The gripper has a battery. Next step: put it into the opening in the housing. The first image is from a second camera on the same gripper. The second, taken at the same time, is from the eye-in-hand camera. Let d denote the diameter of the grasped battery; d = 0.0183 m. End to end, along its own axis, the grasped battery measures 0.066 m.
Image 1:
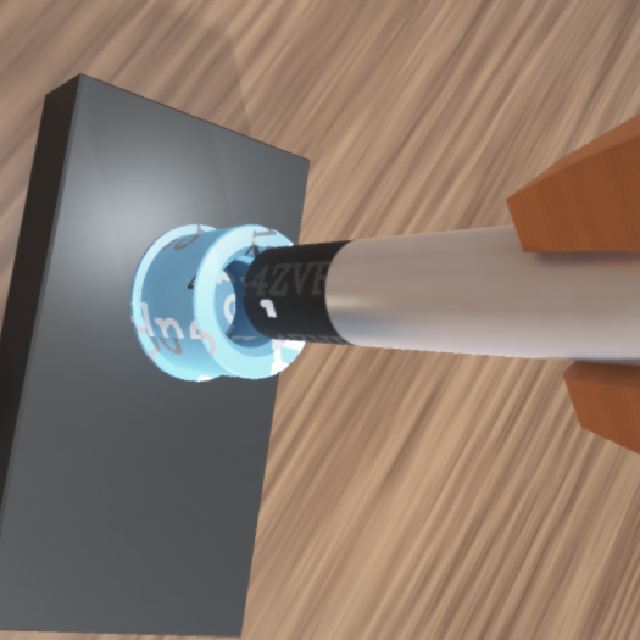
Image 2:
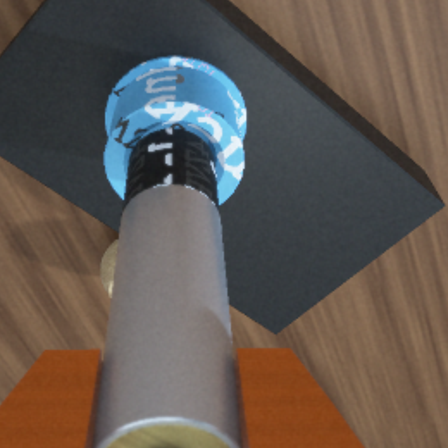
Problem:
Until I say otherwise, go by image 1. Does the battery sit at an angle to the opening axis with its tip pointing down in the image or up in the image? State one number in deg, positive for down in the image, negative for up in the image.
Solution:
-1
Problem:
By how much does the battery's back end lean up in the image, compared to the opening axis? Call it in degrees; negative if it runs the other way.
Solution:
-1
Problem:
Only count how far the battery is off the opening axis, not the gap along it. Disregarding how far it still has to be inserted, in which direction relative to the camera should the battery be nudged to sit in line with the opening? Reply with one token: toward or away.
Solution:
toward
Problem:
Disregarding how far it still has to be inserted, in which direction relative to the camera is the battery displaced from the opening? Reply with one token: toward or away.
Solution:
away
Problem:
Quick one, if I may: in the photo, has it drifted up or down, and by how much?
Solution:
Up, 1.5 mm
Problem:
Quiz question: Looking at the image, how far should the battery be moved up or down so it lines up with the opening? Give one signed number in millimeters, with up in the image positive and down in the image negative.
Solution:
-1.5 mm
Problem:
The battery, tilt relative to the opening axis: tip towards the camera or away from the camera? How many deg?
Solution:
1 degree towards
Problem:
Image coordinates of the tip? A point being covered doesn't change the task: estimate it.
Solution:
(277, 293)
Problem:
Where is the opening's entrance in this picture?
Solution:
(257, 301)
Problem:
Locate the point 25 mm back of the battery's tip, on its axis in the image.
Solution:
(390, 292)
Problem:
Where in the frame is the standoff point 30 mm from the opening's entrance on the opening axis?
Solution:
(389, 298)
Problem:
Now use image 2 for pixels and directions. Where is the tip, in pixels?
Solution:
(171, 164)
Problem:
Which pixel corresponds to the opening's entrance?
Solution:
(174, 164)
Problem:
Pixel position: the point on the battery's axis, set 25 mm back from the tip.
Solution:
(170, 243)
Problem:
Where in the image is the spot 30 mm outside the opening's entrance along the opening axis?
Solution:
(170, 259)
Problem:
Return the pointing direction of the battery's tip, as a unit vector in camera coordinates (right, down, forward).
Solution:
[-0.04, -0.47, 0.88]
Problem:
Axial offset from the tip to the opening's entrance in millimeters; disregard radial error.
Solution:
3.6 mm
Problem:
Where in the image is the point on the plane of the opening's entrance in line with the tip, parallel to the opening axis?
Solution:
(172, 155)
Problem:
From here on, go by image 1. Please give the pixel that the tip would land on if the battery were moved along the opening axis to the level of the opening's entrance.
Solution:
(264, 293)
